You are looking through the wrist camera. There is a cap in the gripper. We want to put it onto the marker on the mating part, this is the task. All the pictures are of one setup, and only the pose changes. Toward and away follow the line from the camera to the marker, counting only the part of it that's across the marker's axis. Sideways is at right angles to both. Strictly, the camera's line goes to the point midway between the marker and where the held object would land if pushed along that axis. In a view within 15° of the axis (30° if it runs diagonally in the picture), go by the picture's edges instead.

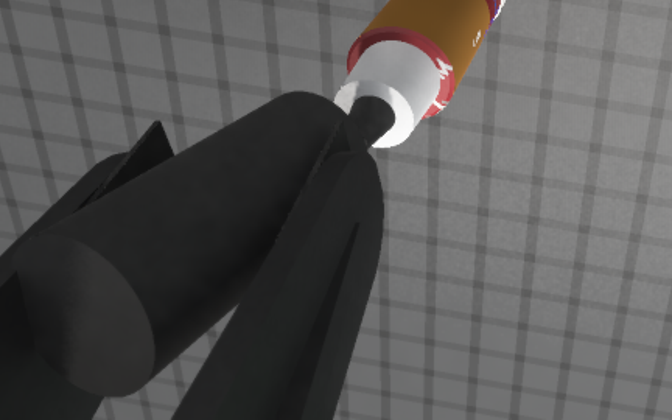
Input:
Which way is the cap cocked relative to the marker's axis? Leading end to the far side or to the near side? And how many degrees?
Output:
Far side, 1°
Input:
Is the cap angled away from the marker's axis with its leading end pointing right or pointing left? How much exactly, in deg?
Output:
Right, 15°

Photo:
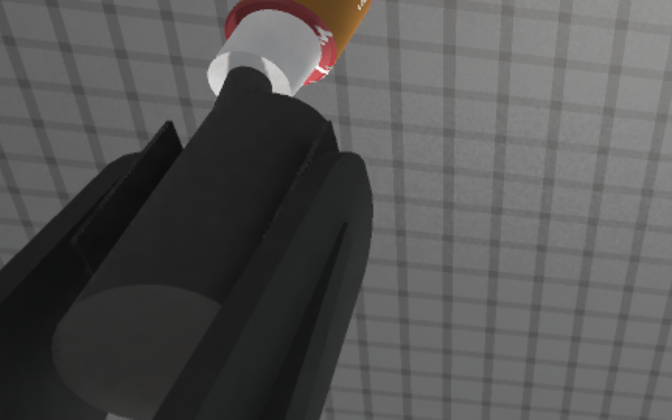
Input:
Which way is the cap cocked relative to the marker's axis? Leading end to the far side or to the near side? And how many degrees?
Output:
Far side, 11°
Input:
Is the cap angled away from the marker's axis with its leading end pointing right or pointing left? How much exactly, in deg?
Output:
Left, 2°

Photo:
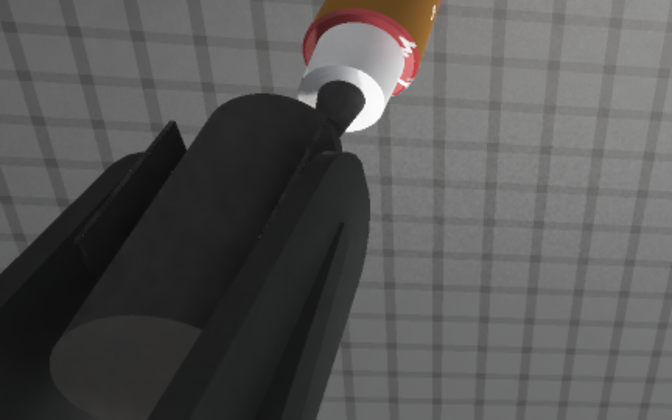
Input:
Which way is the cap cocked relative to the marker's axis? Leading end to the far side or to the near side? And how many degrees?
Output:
Far side, 1°
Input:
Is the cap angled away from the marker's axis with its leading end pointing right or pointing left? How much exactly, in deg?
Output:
0°

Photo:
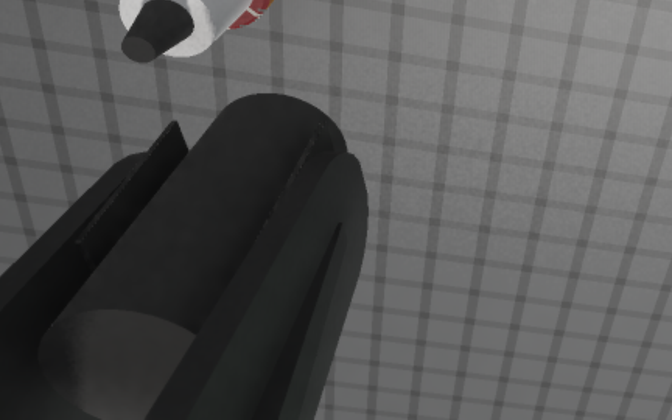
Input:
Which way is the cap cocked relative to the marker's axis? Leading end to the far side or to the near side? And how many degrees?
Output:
Far side, 3°
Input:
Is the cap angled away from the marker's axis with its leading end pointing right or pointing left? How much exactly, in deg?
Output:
Right, 2°
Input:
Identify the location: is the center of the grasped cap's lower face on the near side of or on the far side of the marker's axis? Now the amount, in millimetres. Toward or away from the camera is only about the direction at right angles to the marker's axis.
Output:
Far side, 1.8 mm

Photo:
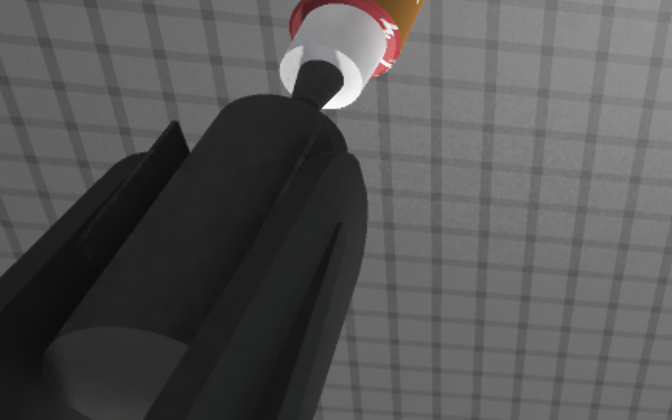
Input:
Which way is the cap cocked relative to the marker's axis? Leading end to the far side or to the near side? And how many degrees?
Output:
0°
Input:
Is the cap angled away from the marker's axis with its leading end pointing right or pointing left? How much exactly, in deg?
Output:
0°
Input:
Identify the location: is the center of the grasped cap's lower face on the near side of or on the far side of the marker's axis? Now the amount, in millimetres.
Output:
0.0 mm

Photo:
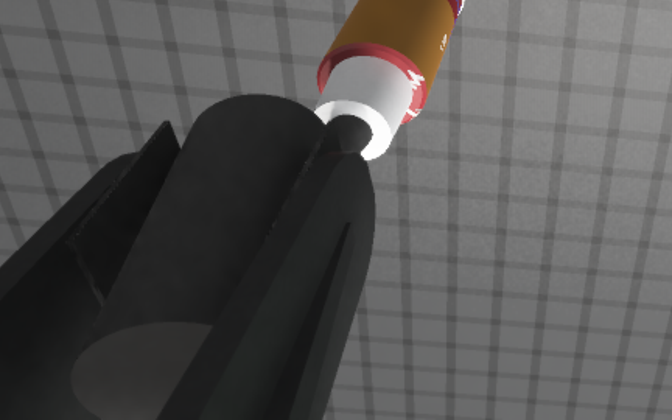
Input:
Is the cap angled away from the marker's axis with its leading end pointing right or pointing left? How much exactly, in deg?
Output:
Left, 9°
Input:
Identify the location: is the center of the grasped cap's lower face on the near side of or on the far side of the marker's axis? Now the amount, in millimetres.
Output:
Near side, 3.3 mm

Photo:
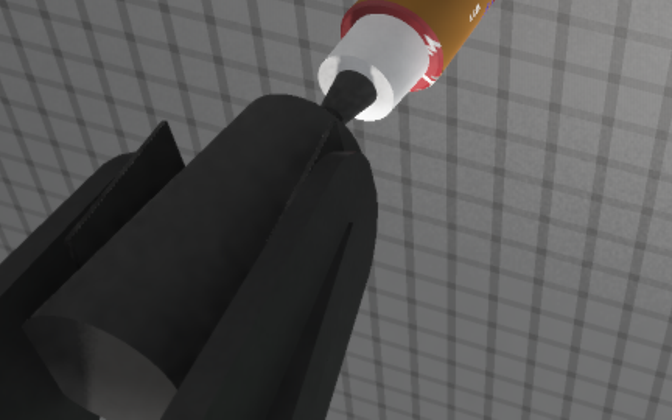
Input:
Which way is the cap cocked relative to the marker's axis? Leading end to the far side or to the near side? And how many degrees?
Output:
0°
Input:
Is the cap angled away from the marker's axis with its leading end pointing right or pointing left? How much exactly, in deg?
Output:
0°
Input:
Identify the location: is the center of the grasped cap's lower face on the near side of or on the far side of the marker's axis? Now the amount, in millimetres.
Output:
Near side, 0.3 mm

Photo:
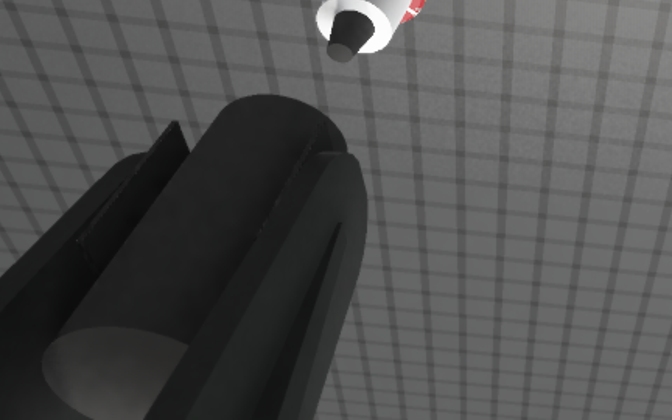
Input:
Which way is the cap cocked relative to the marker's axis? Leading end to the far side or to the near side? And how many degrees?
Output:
Far side, 6°
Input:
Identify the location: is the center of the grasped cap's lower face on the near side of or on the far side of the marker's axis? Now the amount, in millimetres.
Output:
Near side, 1.7 mm
